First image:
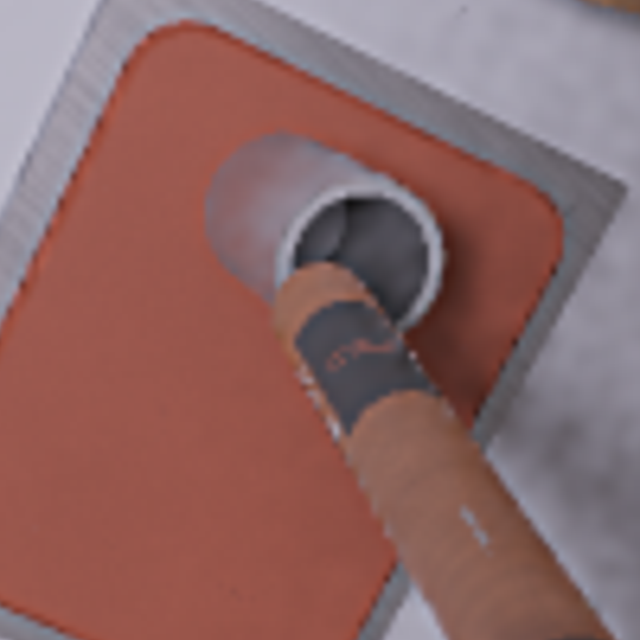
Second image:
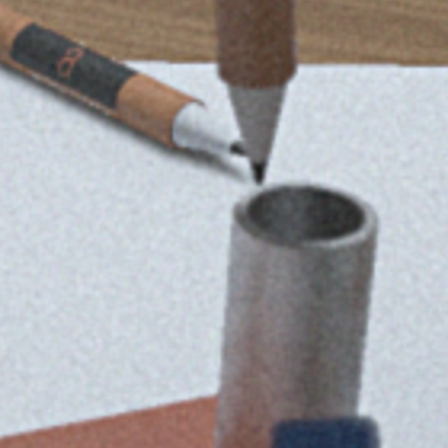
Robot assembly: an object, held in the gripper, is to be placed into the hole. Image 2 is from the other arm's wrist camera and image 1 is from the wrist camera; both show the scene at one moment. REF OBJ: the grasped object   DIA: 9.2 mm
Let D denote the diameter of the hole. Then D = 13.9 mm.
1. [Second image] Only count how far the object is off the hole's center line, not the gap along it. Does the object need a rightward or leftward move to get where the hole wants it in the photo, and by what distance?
Rightward, 5.7 mm
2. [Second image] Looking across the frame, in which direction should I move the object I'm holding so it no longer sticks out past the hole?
To the right.
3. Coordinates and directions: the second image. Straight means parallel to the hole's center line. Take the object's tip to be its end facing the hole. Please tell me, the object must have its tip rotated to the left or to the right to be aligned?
To the left.
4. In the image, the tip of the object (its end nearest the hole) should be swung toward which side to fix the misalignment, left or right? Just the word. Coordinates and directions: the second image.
left
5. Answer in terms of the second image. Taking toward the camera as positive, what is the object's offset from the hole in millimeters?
-3.6 mm
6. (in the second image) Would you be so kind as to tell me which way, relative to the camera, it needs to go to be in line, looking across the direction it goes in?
Toward the camera
